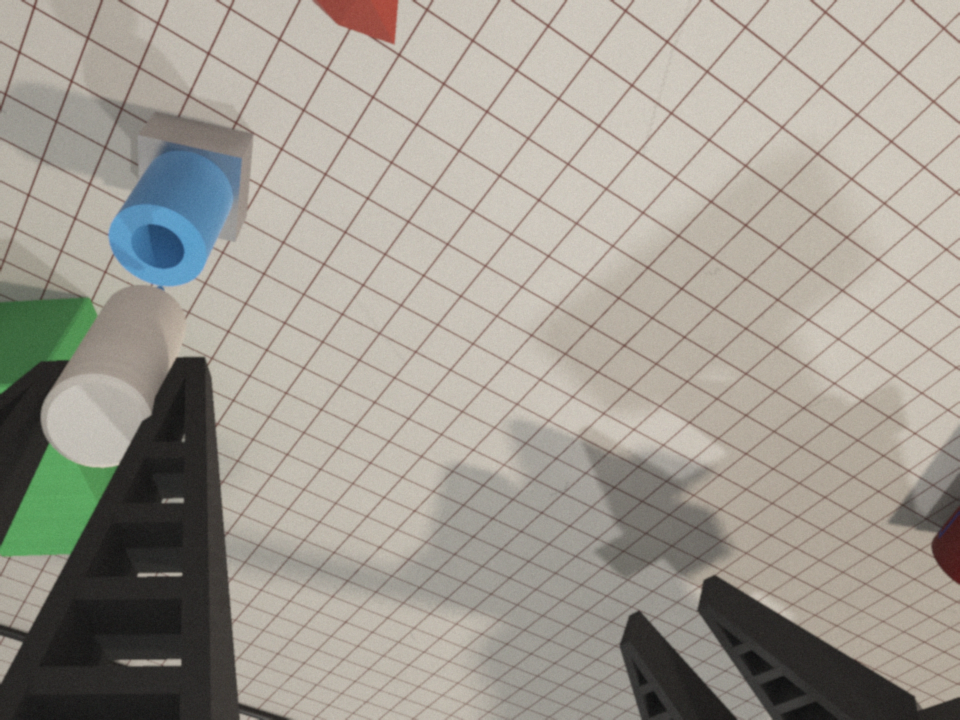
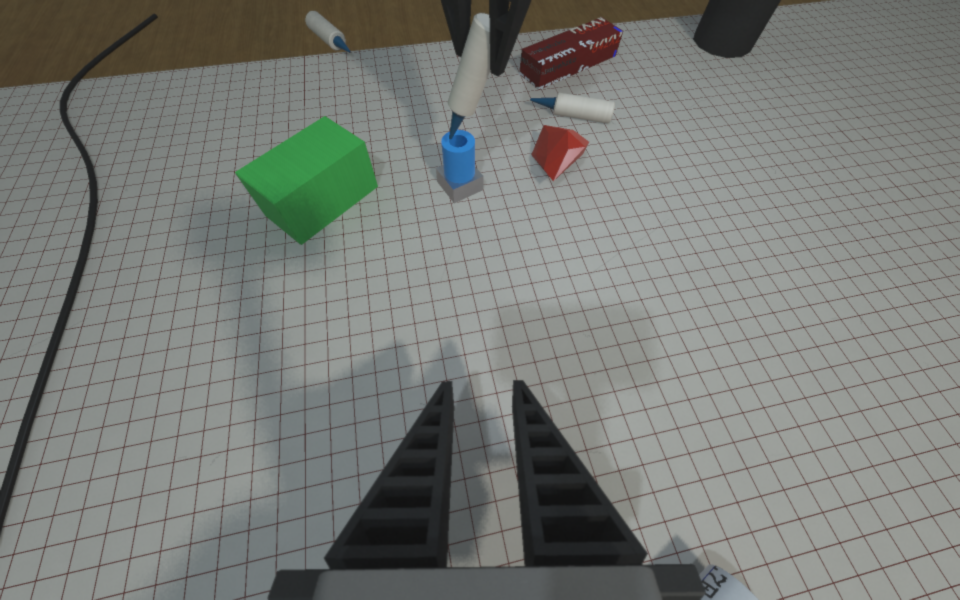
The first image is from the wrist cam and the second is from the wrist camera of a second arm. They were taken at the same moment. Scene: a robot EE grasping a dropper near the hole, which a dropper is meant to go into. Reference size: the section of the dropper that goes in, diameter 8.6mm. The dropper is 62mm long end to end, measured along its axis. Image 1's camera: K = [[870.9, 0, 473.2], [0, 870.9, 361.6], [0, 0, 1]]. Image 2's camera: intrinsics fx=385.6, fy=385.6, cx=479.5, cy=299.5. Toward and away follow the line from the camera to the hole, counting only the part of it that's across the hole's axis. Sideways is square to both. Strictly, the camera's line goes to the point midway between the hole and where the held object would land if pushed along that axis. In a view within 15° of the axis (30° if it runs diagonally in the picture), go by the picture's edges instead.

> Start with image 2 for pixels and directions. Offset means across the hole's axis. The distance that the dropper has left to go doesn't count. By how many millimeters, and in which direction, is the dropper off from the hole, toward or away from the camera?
5.0 mm toward the camera
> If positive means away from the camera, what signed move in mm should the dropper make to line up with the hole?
+5.0 mm
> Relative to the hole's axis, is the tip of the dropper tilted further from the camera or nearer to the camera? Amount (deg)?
2.6 degrees nearer
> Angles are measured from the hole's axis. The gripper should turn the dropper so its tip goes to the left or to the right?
So the tip goes to the right.
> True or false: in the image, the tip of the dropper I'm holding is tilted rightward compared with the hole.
False
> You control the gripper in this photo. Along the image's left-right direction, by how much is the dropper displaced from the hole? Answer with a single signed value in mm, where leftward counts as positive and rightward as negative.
+4.5 mm
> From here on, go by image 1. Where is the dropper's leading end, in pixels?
(160, 289)
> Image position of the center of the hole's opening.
(157, 246)
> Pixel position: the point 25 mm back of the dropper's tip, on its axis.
(139, 332)
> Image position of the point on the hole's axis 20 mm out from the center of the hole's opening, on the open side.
(126, 303)
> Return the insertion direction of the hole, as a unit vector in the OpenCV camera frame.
[0.02, -0.64, 0.77]
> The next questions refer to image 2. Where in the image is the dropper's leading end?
(450, 138)
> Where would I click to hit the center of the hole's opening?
(458, 140)
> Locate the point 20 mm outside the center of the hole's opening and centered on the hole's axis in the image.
(456, 110)
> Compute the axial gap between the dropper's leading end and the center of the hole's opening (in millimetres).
5.9
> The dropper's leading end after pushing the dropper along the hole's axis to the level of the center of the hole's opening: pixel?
(450, 147)
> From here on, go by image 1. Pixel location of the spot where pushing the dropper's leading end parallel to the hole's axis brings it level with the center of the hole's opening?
(168, 273)
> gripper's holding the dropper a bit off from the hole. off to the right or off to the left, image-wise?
to the right
